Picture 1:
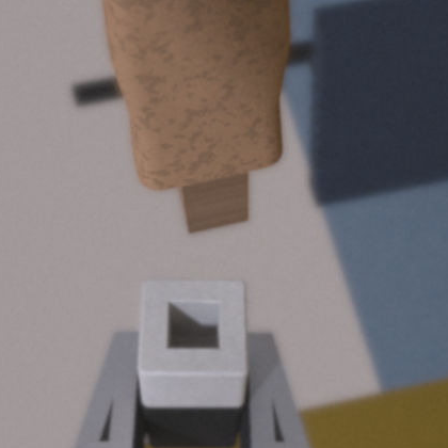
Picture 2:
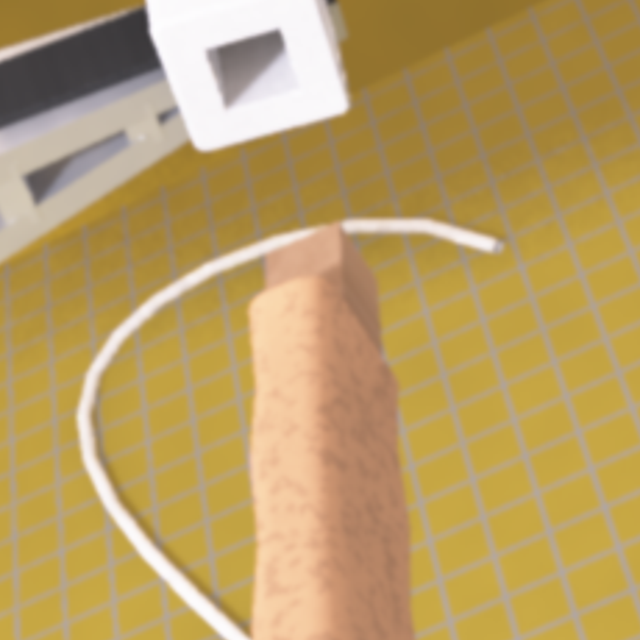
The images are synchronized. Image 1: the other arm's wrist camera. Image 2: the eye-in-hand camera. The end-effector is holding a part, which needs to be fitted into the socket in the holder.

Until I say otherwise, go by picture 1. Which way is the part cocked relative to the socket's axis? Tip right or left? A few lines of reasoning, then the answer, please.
Tip at (211, 203)
20 mm back along its center line: (202, 86)
If it were straight, that would be at (217, 70)
The difference has a component of 14.7 px left
At about 11.66 px/mm, that's 14.7 / 11.66 = 1.3 mm
Its tail end leans asin(1.3 / 20) = 4° that way, so its tip points right
So: Right
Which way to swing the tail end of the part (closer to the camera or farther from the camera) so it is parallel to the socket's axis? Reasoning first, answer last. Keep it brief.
If it were straight, the part would be seen about 35° from end-on
It's seen about 30° from end-on
Its tail end leans 35 - 30 = 5° closer to the camera, so its tip points farther from the camera
So: Farther
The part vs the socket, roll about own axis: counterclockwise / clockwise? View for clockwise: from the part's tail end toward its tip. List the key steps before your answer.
Across its tip, its midline runs from (182, 210) to (241, 196)
Matched to the socket, that would run from (181, 203) to (242, 202)
So it's rolled about 13° counterclockwise
So: Counterclockwise
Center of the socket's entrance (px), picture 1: (194, 324)
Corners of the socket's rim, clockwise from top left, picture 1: (169, 301), (219, 301), (219, 347), (167, 347)
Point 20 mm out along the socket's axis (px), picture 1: (195, 243)
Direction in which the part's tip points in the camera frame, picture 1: [0.01, 0.45, 0.89]
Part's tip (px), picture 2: (321, 264)
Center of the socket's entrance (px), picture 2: (254, 70)
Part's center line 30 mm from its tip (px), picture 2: (334, 537)
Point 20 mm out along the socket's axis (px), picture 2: (281, 220)
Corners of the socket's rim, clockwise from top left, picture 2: (204, 50), (281, 28), (301, 91), (227, 112)
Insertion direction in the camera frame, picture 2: [-0.16, -0.74, 0.65]
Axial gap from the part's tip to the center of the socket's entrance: 24.4 mm
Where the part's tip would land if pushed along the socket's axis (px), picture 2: (284, 79)
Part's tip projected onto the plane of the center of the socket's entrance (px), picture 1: (207, 308)
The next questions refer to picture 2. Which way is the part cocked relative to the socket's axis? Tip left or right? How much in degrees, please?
Right, 5°
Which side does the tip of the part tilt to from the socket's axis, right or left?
Right
